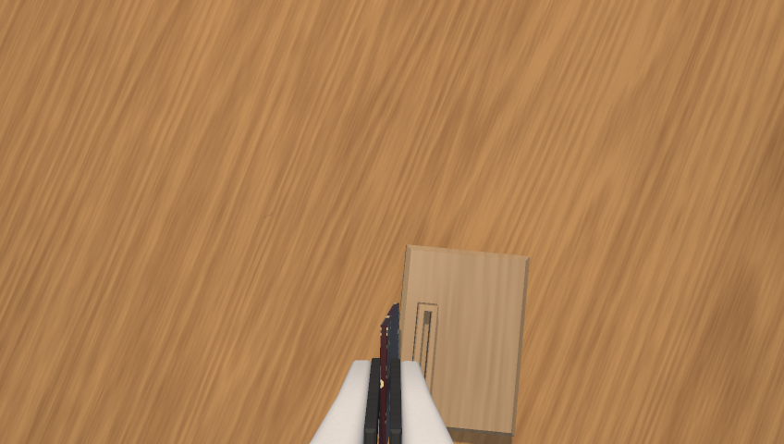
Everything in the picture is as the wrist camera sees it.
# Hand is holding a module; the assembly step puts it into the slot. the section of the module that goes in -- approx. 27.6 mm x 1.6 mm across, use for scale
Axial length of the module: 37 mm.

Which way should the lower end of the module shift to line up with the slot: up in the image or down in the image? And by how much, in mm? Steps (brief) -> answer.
Leading end at x=396, y=350, slot at x=423, y=359
Gap along the axis ≈ 4.1 mm
Pushed straight in, it lands at x=396, y=347
Its miss has a component of 11.2 px up in the image
Scale that way ≈ 3.39 px/mm
Offset = 11.2 / 3.39 = 3.3 mm
=> Down, 3.3 mm
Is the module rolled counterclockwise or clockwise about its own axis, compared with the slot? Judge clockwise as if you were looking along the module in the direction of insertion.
Counterclockwise
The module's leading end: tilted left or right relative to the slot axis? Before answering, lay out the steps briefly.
Leading end at x=396, y=350
30 mm back along its center line: x=386, y=378
If it were straight, that would be at x=396, y=375
The difference has a component of 10.5 px left
At about 4.24 px/mm, that's 10.5 / 4.24 = 2.5 mm
Its tail end leans asin(2.5 / 30) = 5° that way, so its leading end points right
=> Right
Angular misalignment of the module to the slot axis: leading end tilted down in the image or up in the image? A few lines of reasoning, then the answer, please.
Leading end at x=396, y=350
30 mm back along its center line: x=386, y=378
If it were straight, that would be at x=396, y=375
The difference has a component of 3.8 px down in the image
At about 4.3 px/mm, that's 3.8 / 4.3 = 0.9 mm
Its tail end leans asin(0.9 / 30) = 2° that way, so its leading end points up in the image
=> Up
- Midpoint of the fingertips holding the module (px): x=385, y=373
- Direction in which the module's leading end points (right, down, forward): [0.09, 0.01, 1.00]
